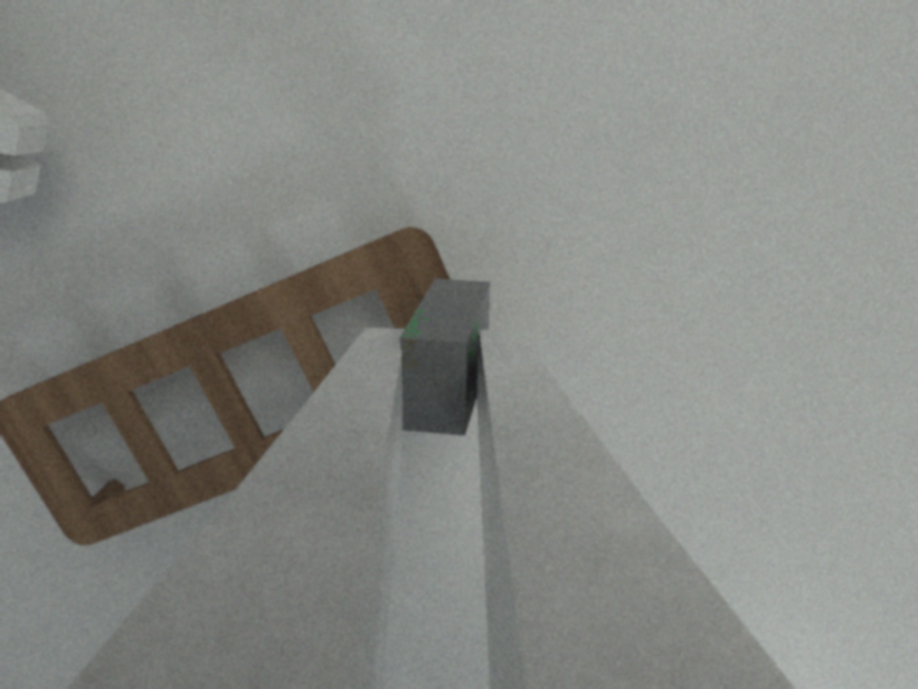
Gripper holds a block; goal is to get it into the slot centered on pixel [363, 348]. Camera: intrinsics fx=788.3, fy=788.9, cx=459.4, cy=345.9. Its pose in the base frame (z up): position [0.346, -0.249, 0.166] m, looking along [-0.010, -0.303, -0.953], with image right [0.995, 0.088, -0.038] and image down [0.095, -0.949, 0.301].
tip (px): (462, 320)
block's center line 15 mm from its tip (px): (448, 350)
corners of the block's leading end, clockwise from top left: (435, 278), (490, 281), (488, 360), (435, 356)
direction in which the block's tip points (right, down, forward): [0.15, -0.37, 0.92]
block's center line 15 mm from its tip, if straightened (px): (459, 344)
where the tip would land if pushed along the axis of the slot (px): (464, 306)
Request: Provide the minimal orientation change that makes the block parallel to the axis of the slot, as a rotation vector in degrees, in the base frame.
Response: [-5, 6, 0]
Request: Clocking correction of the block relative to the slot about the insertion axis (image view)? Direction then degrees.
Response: CCW 24 deg
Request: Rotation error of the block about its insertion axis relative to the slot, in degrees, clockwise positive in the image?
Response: +24
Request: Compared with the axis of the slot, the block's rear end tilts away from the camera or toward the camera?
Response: away
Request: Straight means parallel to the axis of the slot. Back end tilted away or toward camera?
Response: away
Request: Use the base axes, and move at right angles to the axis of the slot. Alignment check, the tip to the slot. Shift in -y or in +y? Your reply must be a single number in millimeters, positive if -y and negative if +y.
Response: 10.6
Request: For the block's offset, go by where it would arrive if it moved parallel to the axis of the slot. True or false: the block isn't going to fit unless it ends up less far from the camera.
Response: False
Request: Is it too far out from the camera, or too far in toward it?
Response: Too far in toward the camera, 15.0 mm.
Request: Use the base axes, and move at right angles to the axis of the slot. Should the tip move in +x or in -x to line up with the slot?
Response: -x
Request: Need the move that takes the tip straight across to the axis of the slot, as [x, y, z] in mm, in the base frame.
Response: [-19.3, -10.6, 0.0]
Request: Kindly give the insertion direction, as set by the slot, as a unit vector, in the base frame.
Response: [0.00, 0.00, -1.00]
